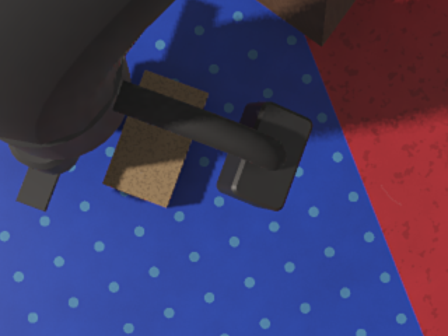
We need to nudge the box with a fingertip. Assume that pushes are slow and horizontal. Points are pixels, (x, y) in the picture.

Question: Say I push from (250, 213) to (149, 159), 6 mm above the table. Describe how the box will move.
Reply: It slides, and turns clockwise by about 25° (seen from above).
